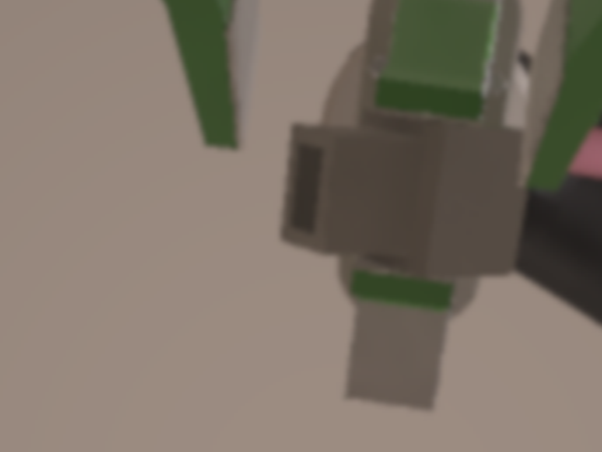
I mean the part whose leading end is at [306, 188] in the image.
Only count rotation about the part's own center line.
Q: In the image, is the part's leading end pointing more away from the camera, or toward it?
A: Toward
